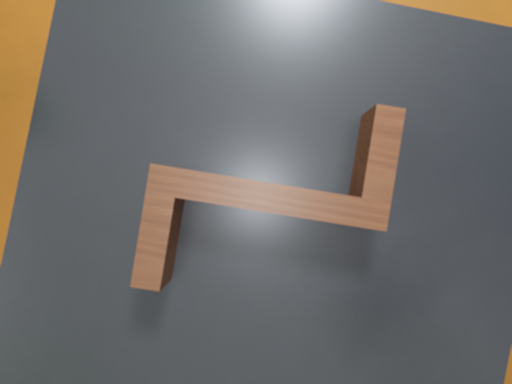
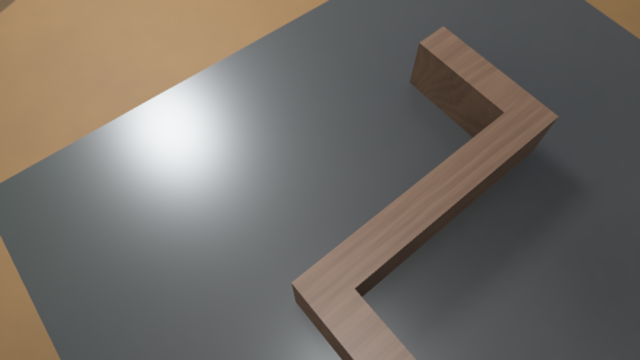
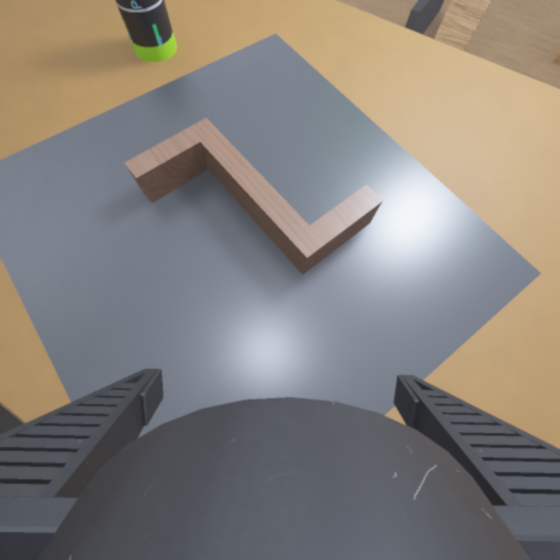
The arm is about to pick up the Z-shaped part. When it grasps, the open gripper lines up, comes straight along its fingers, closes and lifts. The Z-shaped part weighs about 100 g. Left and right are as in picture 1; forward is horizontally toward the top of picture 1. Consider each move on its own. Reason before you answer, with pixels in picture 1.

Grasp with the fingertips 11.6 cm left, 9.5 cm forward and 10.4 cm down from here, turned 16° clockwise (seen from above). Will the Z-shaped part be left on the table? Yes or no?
Open fingertips: (215, 232) and (322, 183)
Their height above the table: 1.9 cm
Way in: a finger hits the Z-shaped part at (340, 206).
Answer: Yes

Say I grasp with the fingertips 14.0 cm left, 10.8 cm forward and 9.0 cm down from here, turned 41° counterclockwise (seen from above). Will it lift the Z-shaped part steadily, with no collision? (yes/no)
Open fingertips: (220, 249) and (240, 126)
Their height above the table: 3.3 cm
Way in: clear.
The fingers overlap it by 0.5 cm from their tips.
Width at the pads: 1.8 cm
Once gripped, the pads press on it head-on.
Weight: about 100 g
Center of mass: (267, 197)
The pads can hold that.
Answer: yes
